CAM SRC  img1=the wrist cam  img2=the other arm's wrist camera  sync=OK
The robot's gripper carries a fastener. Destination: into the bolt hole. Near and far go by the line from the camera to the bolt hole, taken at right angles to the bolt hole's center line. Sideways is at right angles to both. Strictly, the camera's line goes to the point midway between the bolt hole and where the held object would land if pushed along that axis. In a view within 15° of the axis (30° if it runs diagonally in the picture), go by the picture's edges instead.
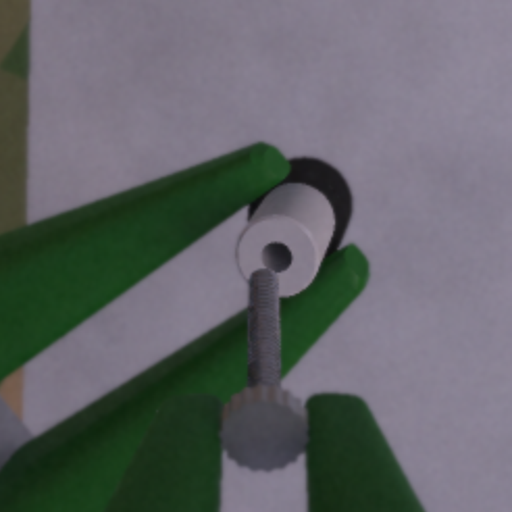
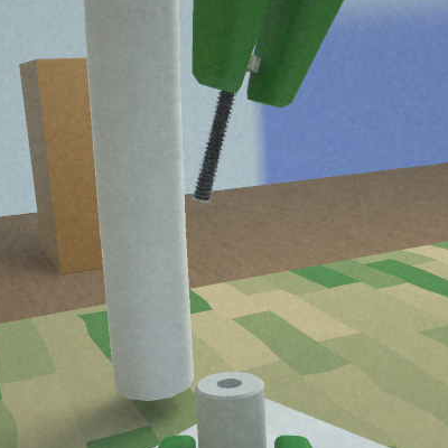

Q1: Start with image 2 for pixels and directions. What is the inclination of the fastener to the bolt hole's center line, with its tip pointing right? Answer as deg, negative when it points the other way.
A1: -17
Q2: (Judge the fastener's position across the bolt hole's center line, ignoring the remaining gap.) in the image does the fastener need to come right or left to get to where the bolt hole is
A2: right
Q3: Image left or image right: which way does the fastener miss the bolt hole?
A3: Image left
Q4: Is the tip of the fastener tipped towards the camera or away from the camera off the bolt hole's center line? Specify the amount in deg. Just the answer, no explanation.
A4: Away, 1°
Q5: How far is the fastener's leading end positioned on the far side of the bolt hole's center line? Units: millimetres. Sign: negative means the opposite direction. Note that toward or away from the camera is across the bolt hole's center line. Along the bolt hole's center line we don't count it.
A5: +6.9
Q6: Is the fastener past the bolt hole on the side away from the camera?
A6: Yes
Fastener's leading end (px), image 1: [263, 280]
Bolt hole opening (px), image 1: [276, 257]
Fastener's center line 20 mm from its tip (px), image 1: [264, 417]
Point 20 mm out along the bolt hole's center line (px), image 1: [243, 318]
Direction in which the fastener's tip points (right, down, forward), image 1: [-0.01, -0.38, 0.93]
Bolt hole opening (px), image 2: [229, 383]
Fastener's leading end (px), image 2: [200, 200]
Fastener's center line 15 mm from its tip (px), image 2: [225, 102]
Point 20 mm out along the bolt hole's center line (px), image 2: [222, 251]
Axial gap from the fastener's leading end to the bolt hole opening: 26.7 mm
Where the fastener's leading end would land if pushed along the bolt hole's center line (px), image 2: [210, 368]
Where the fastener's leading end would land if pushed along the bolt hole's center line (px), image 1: [304, 204]
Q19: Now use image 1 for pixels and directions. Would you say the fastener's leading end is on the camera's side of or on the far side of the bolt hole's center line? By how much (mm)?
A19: Camera's side, 7.4 mm
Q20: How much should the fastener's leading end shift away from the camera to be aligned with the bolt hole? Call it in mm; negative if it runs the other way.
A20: +7.4
